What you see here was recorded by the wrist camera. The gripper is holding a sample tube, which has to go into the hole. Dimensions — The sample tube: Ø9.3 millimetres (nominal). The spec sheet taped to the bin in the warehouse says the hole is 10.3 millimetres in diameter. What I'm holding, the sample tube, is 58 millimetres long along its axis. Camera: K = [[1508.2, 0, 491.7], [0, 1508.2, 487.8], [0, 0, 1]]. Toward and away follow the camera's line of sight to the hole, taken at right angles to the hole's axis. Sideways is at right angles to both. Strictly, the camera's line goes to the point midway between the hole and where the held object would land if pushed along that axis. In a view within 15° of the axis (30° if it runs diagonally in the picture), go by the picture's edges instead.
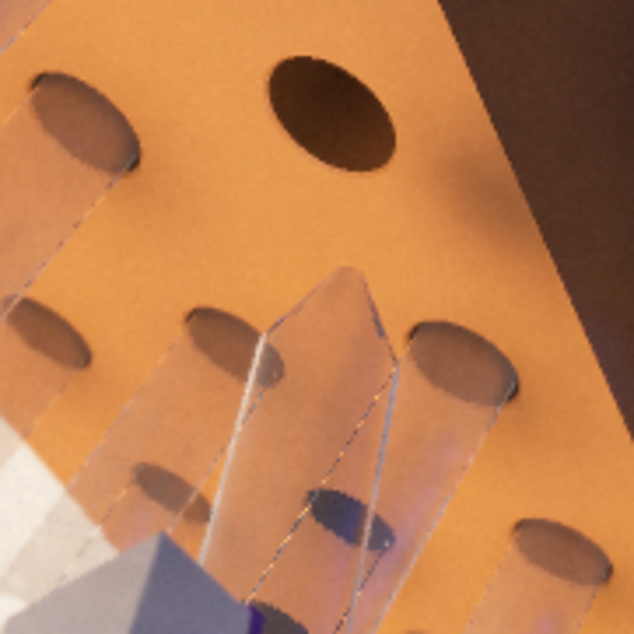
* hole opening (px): (329, 119)
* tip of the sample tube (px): (348, 278)
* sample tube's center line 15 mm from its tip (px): (310, 442)
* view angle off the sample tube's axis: 43°
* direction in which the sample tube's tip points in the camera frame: [0.10, -0.76, 0.64]

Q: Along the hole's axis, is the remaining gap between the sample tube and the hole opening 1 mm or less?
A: no
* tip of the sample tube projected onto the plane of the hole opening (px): (418, 174)

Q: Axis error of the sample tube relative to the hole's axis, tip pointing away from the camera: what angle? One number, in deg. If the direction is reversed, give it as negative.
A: 15

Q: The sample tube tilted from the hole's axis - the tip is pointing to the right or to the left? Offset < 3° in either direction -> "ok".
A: left

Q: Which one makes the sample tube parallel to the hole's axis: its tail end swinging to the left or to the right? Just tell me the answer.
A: left

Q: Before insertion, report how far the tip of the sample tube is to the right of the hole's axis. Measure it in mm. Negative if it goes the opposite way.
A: 7
